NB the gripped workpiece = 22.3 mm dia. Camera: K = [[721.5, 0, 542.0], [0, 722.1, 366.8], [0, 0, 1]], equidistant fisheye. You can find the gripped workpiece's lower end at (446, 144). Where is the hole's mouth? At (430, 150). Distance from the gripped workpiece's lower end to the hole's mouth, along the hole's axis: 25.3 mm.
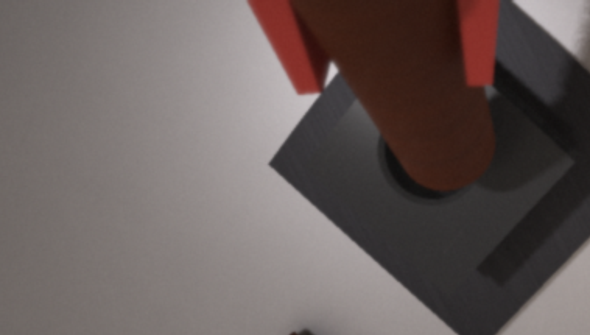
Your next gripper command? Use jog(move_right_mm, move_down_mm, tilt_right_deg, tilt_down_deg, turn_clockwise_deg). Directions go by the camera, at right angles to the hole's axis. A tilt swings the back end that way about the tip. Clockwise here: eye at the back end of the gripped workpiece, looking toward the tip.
jog(-10.0, 3.0, -5, 21, 0)
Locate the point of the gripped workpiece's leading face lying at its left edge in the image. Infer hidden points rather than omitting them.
(399, 144)
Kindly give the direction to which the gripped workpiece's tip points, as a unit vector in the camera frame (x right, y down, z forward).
[0.00, 0.01, 1.00]
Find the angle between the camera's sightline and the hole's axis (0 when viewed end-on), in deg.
14 deg
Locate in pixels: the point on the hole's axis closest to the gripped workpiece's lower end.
(405, 158)
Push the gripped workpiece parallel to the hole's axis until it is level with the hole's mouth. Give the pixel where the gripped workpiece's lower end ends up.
(467, 138)
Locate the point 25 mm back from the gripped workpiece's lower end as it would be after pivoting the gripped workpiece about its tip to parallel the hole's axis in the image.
(419, 151)
